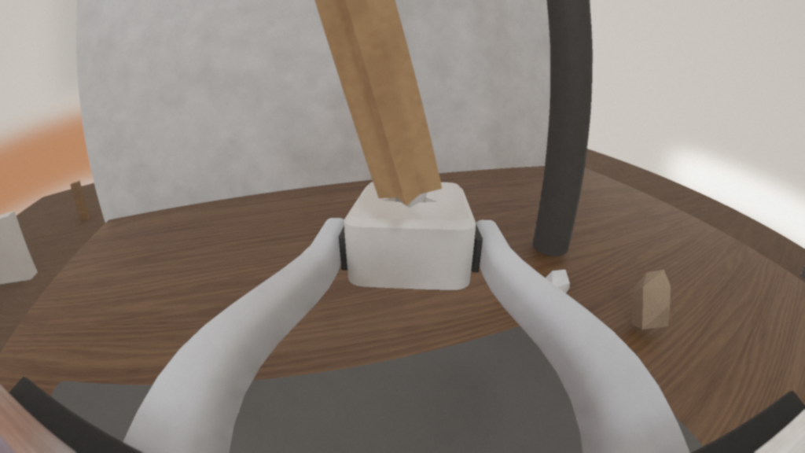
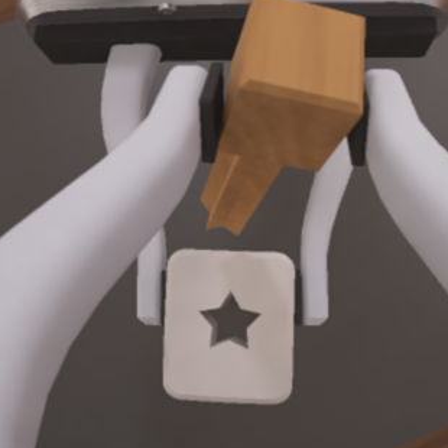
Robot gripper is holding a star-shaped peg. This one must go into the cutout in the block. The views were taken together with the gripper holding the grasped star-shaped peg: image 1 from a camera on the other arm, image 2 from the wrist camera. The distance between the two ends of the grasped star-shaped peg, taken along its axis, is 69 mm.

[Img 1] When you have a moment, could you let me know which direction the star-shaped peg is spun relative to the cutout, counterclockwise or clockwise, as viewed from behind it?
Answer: Clockwise

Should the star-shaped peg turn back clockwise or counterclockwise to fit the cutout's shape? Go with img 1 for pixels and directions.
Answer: counterclockwise

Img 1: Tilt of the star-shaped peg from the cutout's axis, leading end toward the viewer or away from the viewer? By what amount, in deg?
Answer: away, 11°

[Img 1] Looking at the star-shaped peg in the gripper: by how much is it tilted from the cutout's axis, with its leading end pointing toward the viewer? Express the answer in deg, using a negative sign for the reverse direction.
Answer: -11

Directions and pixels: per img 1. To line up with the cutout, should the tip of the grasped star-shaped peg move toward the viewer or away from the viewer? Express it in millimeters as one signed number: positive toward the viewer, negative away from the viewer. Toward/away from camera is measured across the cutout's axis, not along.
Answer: -26

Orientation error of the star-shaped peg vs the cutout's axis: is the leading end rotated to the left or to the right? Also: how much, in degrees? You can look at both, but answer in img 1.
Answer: right, 14°
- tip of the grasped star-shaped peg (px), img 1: x=411, y=188
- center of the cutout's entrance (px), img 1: x=410, y=198
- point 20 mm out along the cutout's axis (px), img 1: x=411, y=125
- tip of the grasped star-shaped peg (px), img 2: x=225, y=212
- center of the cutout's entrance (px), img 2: x=229, y=322
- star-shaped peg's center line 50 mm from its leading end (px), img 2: x=275, y=111
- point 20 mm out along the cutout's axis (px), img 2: x=221, y=327
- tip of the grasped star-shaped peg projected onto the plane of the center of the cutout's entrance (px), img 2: x=228, y=217
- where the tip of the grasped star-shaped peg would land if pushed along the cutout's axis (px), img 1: x=410, y=237
